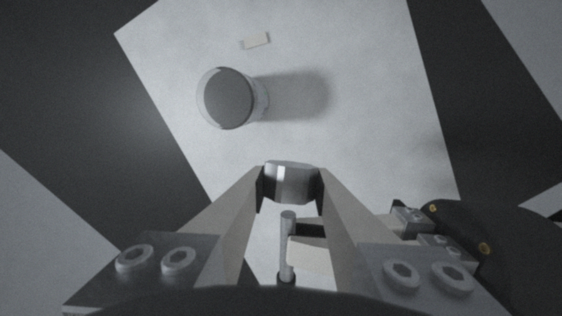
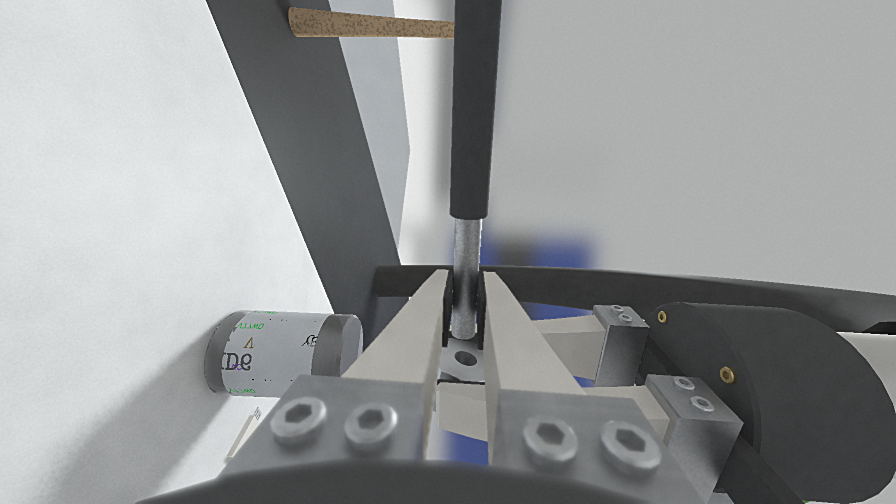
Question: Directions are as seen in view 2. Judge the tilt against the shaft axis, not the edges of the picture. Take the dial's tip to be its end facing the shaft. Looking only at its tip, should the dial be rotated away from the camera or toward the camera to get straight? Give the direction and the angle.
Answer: Toward the camera, 5°

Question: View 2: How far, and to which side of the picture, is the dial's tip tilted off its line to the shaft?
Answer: 12° to the right

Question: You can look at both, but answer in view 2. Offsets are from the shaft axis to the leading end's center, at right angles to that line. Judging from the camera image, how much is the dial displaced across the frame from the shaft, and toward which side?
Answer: 1.5 mm toward the right

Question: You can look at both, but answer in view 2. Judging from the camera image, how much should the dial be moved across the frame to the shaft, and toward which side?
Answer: 1.5 mm toward the left
